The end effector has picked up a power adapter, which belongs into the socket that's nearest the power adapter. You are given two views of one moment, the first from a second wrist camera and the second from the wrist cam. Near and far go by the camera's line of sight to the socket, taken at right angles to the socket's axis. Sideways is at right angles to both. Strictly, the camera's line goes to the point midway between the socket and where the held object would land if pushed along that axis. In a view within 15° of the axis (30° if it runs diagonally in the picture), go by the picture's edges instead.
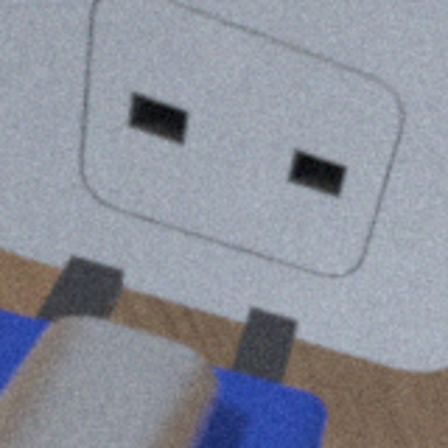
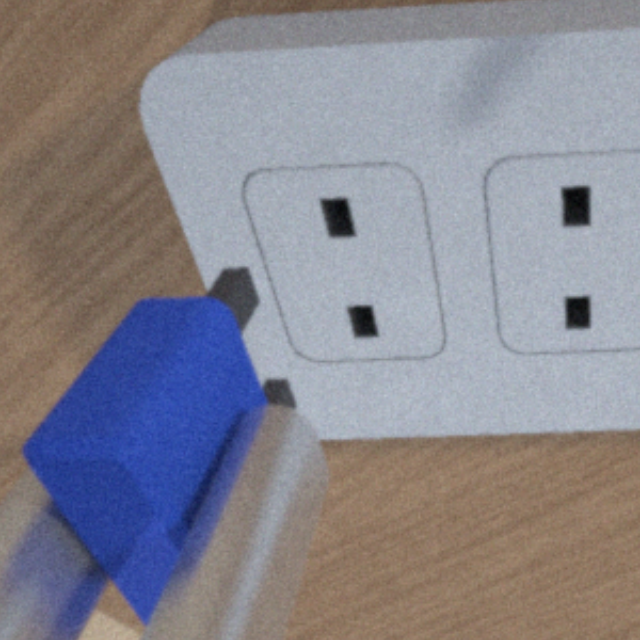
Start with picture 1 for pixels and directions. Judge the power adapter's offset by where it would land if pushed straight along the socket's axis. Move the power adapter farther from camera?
No
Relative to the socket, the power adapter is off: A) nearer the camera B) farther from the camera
B
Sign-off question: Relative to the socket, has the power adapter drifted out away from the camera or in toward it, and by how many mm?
Out away from the camera, 11 mm
